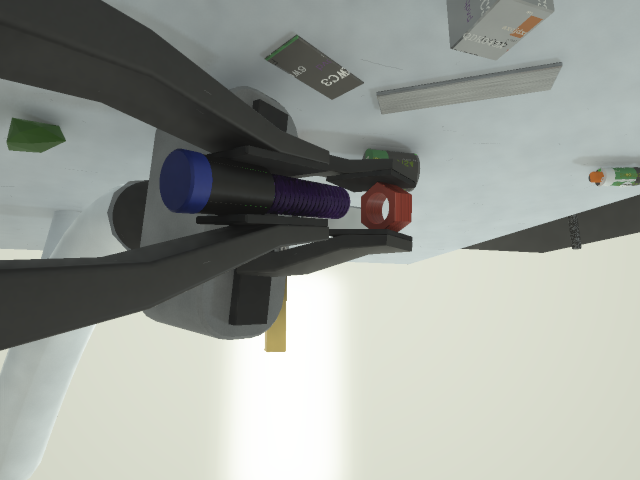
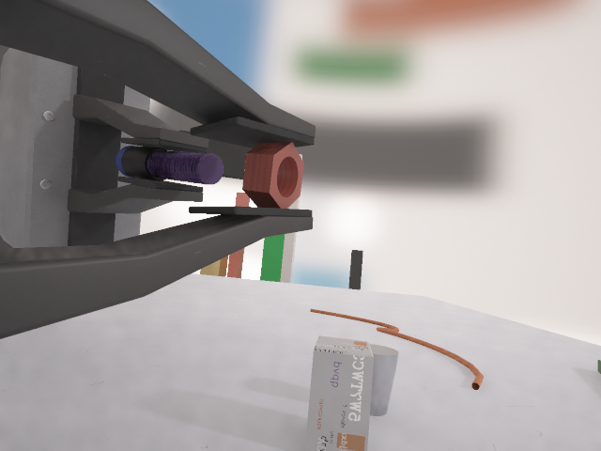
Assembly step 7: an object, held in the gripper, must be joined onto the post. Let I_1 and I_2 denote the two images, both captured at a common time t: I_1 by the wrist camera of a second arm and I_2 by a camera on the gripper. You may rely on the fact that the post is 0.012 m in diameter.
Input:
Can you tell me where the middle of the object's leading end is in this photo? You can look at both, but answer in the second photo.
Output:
(261, 174)

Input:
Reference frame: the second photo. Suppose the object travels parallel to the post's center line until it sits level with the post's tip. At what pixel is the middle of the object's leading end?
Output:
(212, 169)

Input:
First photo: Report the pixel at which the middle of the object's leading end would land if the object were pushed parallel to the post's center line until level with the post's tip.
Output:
(338, 202)

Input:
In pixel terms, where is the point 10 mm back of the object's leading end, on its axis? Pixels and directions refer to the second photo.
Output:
(287, 177)

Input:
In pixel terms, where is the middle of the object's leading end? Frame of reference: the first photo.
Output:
(377, 208)

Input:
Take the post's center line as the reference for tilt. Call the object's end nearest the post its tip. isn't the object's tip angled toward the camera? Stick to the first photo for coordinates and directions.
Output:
no

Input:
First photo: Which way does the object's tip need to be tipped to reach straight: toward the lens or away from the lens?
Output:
Toward the lens, by 11°.

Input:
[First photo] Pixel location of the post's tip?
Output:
(337, 202)

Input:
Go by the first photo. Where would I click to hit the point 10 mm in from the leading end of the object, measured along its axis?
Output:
(393, 209)

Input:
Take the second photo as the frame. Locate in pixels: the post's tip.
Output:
(211, 169)

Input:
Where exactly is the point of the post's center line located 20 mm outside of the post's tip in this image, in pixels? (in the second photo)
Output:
(247, 172)

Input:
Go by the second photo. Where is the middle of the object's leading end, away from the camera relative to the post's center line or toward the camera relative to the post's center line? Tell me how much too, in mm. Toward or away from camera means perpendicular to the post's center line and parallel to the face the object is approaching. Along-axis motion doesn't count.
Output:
0.2 mm away
